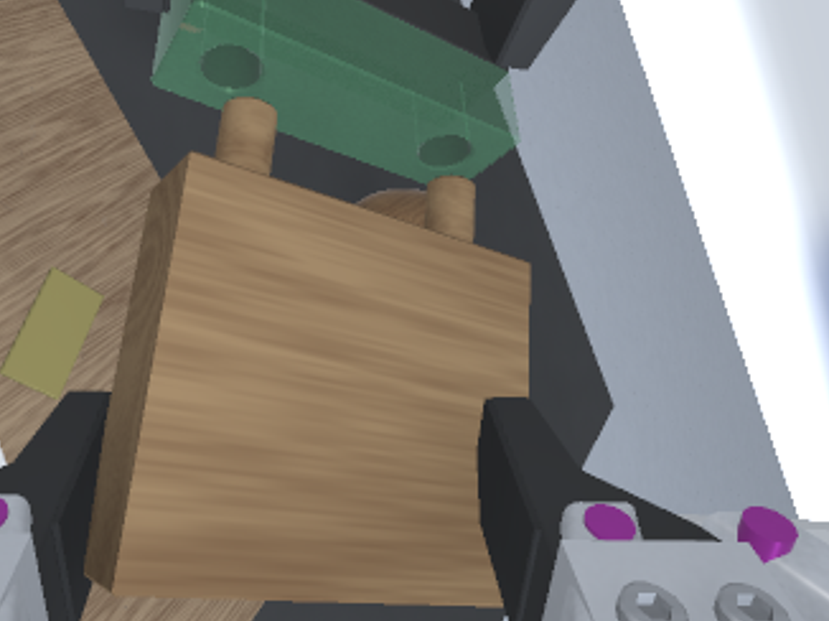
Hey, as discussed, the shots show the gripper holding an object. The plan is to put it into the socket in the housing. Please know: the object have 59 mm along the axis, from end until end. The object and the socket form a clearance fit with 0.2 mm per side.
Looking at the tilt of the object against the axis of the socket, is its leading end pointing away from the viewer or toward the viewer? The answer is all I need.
toward
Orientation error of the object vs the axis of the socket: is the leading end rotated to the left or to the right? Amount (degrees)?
right, 6°
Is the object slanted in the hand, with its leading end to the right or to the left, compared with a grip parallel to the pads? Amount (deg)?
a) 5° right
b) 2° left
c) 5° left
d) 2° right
a
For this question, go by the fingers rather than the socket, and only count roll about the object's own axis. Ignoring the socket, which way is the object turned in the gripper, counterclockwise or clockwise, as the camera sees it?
It's turned clockwise in the gripper.
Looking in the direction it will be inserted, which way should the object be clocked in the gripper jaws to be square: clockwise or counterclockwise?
Counterclockwise
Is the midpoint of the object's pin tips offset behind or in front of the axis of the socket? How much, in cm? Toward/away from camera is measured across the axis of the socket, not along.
behind, 0.6 cm
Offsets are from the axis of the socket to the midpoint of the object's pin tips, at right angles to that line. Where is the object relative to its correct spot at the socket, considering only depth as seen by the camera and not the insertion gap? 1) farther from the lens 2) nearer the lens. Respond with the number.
1
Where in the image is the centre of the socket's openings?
[345, 115]
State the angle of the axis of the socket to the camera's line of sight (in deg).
50°
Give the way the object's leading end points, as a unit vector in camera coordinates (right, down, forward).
[0.10, -0.94, 0.32]
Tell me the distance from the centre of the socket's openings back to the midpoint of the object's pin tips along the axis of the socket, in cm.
0.1 cm
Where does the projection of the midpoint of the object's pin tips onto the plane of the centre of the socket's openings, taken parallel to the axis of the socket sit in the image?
[358, 142]
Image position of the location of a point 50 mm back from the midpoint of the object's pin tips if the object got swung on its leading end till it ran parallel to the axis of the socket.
[370, 505]
